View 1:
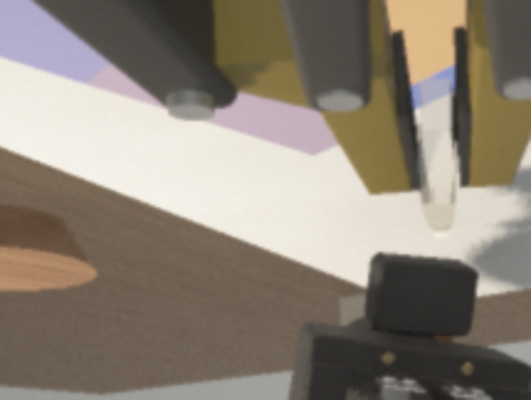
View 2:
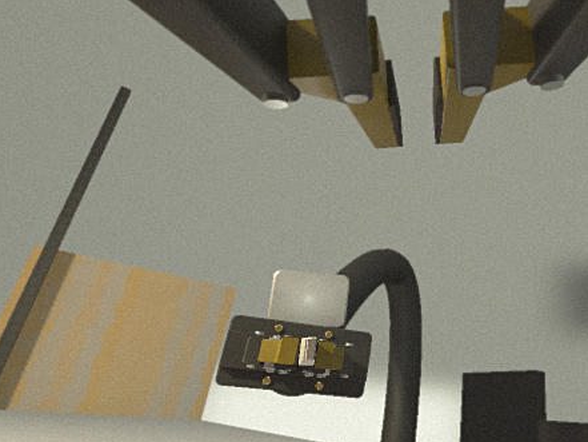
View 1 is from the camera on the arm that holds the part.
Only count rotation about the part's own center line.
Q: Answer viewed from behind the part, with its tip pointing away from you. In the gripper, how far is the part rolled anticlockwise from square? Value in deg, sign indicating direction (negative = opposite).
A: -5
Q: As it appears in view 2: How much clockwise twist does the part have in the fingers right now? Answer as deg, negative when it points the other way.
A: -5
